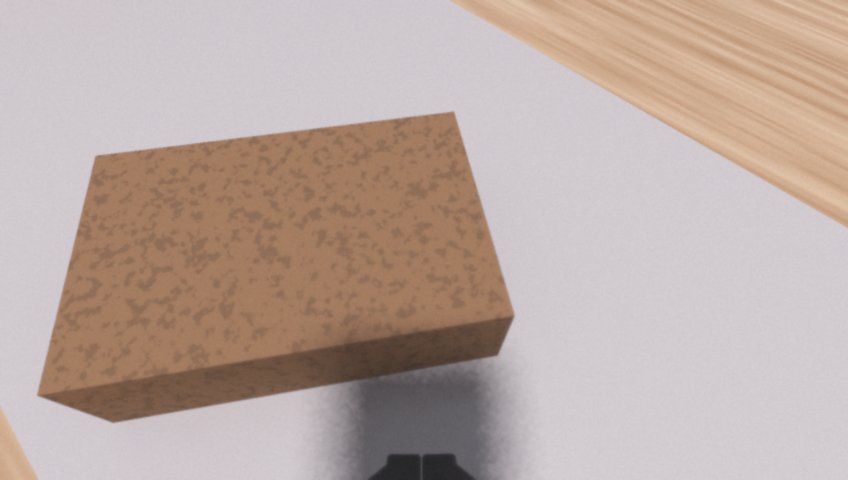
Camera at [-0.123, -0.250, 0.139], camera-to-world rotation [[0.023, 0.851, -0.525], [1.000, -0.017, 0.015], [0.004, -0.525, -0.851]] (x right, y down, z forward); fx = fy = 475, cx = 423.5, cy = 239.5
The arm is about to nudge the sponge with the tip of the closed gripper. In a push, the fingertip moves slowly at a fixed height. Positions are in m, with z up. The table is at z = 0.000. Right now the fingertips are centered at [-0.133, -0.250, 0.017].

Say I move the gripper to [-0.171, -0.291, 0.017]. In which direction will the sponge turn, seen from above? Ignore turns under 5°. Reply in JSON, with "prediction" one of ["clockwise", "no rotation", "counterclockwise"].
{"prediction": "clockwise"}
